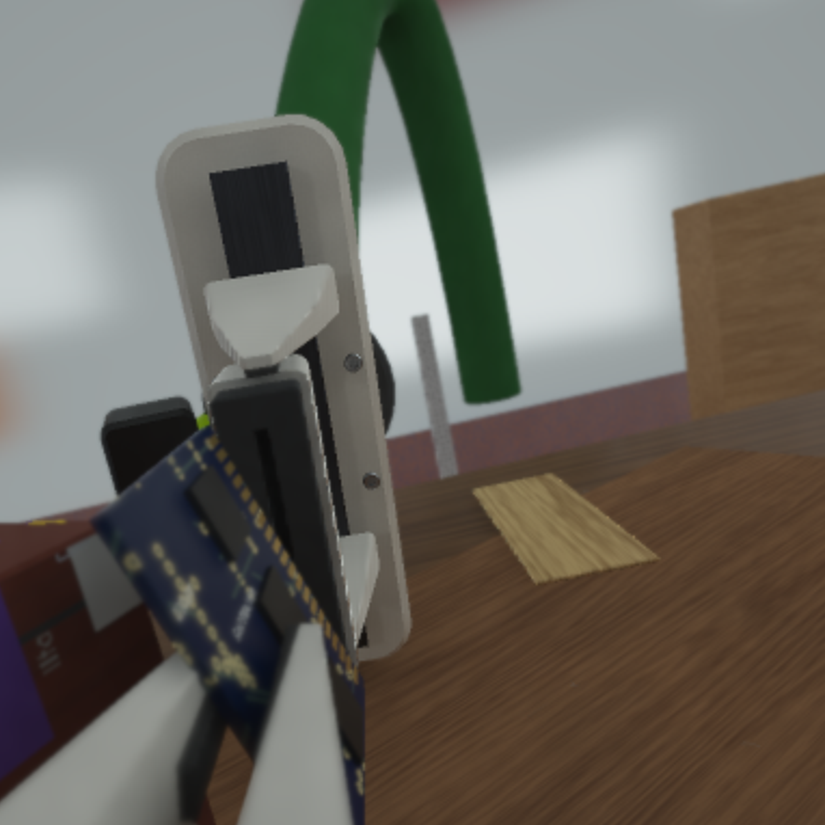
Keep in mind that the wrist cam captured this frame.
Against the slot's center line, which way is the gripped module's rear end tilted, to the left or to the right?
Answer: left
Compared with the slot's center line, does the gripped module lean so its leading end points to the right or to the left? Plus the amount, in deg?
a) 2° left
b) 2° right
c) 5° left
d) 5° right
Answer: d
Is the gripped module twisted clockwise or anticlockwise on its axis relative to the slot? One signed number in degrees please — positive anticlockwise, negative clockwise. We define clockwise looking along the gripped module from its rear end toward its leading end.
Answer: 20
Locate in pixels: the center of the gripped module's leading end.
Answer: [286, 561]
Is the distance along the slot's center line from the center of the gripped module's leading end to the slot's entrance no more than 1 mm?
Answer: no
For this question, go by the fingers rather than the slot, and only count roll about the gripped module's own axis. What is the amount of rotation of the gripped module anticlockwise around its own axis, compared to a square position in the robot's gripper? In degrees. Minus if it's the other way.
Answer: 29
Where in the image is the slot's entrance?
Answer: [287, 559]
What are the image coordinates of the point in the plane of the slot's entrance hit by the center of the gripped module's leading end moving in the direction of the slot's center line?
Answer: [288, 524]
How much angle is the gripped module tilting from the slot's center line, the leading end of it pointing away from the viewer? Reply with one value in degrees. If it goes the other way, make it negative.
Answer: 2
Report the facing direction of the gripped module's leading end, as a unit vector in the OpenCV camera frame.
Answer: [0.02, -0.25, 0.97]
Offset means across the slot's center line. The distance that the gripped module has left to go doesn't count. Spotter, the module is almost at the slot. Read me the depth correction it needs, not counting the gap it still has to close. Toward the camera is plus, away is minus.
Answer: -6 mm
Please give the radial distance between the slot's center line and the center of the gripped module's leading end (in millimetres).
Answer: 6
